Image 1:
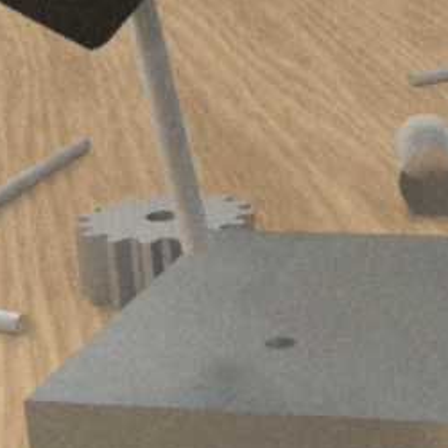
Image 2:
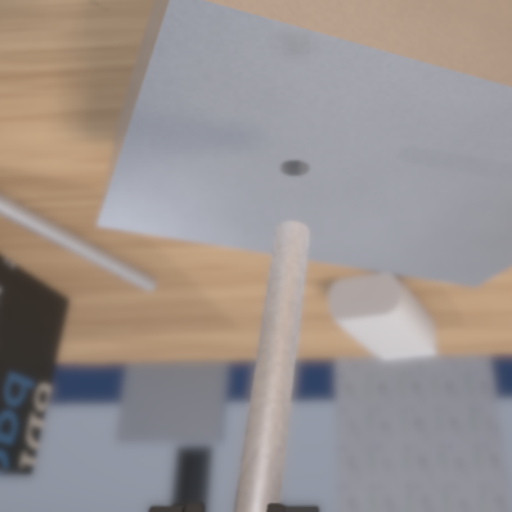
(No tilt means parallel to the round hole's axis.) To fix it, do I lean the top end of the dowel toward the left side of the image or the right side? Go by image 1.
Right side
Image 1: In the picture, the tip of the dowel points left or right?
right
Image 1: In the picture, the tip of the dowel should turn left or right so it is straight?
left
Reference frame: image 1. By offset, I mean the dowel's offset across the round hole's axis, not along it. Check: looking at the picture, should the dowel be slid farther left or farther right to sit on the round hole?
Farther right
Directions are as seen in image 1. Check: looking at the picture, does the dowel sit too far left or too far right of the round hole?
Too far left
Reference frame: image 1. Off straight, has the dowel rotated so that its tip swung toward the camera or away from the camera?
Away from the camera
